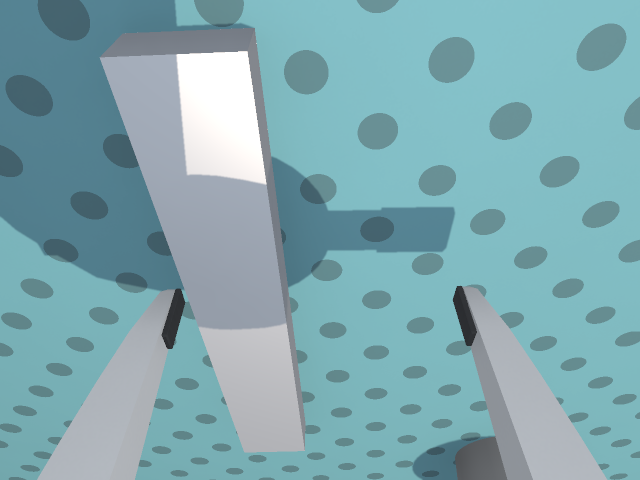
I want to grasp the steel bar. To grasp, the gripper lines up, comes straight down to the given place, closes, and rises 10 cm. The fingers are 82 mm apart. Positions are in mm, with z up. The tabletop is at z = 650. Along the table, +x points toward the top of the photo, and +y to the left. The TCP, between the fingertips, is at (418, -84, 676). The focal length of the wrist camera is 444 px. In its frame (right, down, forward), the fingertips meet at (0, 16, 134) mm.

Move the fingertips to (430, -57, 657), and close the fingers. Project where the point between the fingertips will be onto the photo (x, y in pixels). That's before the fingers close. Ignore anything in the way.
(232, 219)

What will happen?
It swings in the fingers, since they grip too far from its center of mass.
